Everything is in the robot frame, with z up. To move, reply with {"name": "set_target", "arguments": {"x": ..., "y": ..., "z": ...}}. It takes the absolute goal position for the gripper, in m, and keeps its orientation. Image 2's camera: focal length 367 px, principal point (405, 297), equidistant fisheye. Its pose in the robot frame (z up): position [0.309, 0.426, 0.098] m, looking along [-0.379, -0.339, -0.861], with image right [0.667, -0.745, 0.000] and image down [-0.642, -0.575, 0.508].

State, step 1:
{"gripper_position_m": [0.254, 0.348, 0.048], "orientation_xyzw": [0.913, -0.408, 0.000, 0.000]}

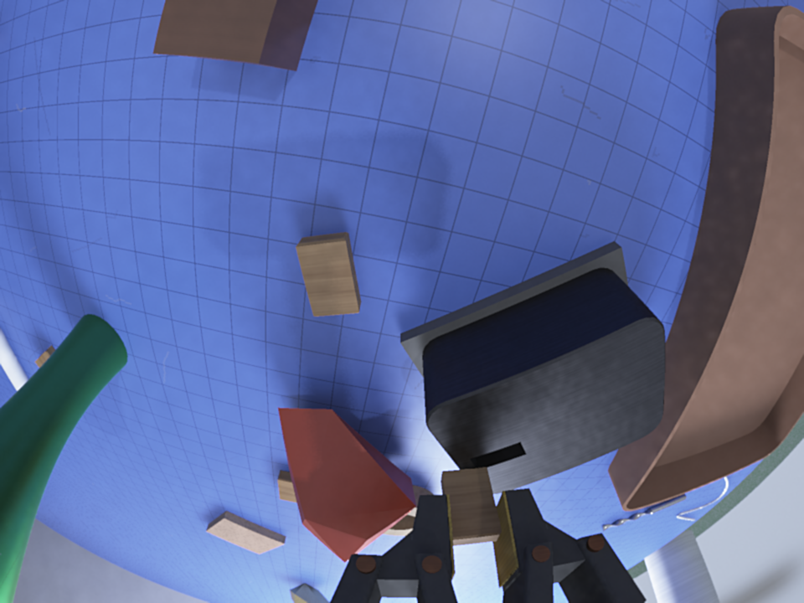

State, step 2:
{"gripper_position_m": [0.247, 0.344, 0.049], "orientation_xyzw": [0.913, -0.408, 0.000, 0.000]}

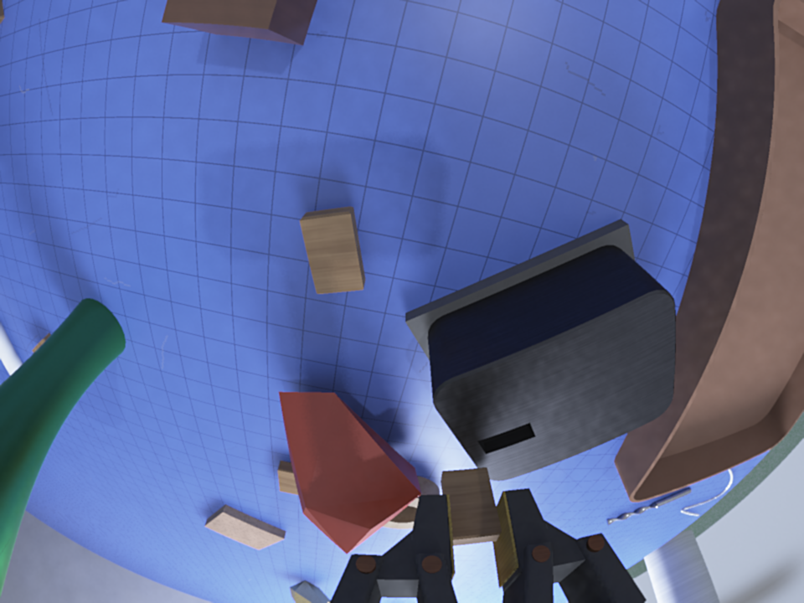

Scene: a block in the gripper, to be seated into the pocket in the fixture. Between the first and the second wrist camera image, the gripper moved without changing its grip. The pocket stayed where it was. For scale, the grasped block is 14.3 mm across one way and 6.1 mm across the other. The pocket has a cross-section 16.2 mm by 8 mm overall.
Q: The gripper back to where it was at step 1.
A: {"name": "set_target", "arguments": {"x": 0.254, "y": 0.348, "z": 0.048}}
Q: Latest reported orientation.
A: [0.913, -0.408, 0.000, 0.000]
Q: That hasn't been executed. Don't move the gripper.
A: {"name": "set_target", "arguments": {"x": 0.247, "y": 0.344, "z": 0.049}}
